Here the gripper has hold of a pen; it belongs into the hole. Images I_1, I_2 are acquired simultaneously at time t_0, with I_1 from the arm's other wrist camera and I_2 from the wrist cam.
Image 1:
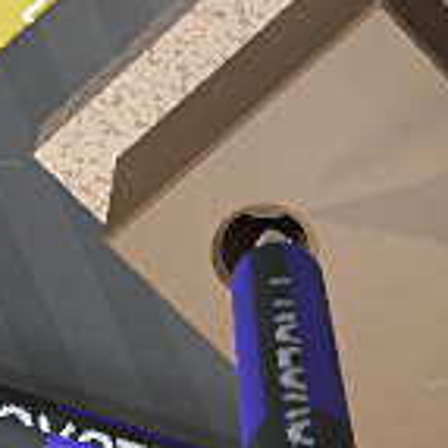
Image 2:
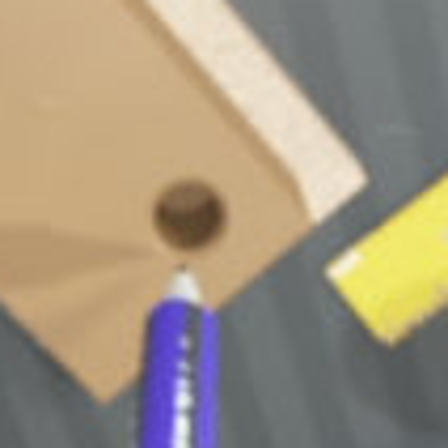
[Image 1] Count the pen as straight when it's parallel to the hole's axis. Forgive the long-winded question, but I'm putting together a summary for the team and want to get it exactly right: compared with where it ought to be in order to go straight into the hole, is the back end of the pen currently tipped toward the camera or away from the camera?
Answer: Toward

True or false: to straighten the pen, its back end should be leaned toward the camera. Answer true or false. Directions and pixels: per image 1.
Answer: false

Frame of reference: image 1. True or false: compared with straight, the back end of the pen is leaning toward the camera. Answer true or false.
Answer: true

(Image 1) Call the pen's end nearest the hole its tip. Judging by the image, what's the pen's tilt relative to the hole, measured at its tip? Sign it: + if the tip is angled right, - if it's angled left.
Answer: -3°

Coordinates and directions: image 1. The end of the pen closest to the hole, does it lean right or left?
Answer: It leans left.

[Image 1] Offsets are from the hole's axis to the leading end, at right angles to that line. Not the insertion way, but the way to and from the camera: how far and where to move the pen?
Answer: 6.0 mm farther from the camera

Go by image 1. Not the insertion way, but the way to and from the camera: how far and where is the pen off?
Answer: 6.0 mm too close to the camera

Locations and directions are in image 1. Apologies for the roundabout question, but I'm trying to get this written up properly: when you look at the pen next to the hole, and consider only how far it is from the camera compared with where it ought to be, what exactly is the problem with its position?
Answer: It's too close to the camera
